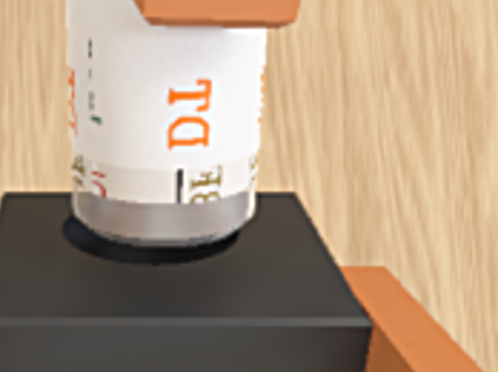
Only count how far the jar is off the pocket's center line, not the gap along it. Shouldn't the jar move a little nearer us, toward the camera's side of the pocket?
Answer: No
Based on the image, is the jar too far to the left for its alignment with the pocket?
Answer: No
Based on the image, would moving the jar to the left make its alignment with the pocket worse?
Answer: No
